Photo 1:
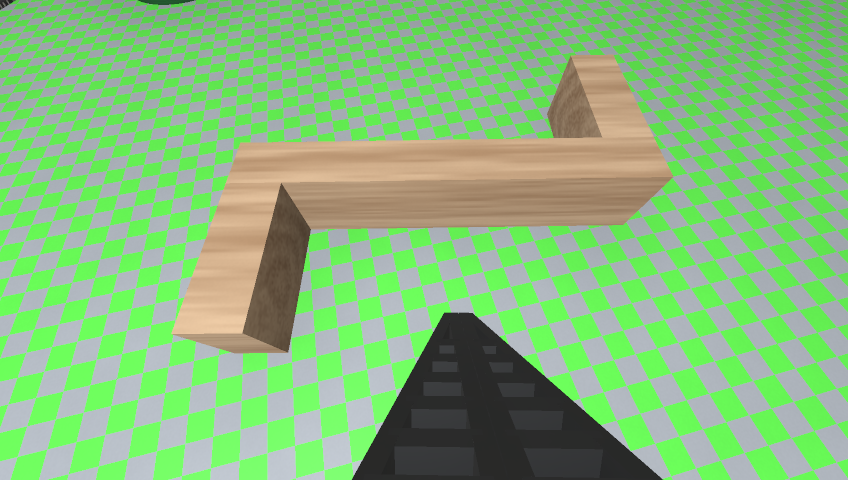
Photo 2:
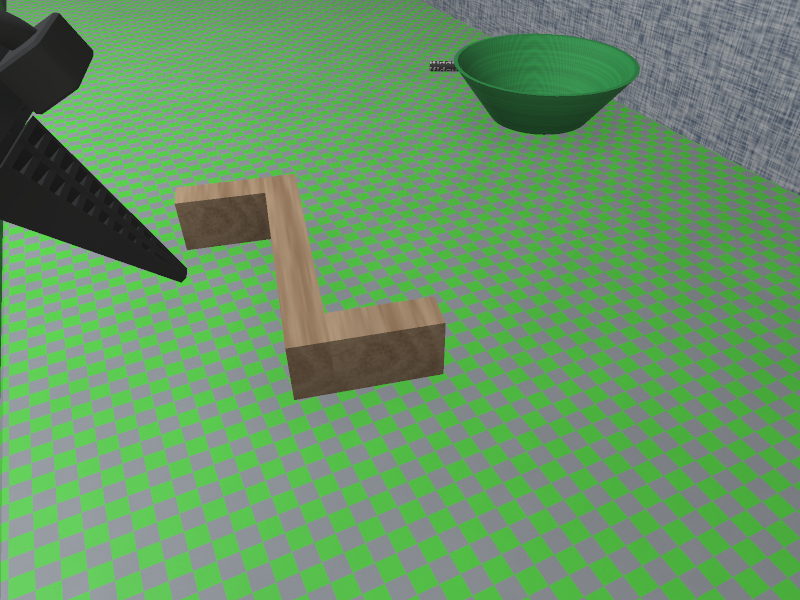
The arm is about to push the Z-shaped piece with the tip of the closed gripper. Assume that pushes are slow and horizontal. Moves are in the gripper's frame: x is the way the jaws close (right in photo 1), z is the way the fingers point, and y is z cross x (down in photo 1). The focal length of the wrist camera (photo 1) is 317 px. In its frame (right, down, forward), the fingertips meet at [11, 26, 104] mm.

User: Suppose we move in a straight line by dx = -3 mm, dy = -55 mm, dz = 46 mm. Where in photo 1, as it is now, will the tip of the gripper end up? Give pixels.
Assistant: [445, 154]

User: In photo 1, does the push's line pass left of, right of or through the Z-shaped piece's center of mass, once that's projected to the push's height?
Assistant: Through it

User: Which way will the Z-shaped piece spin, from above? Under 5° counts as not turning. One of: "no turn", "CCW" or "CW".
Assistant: no turn
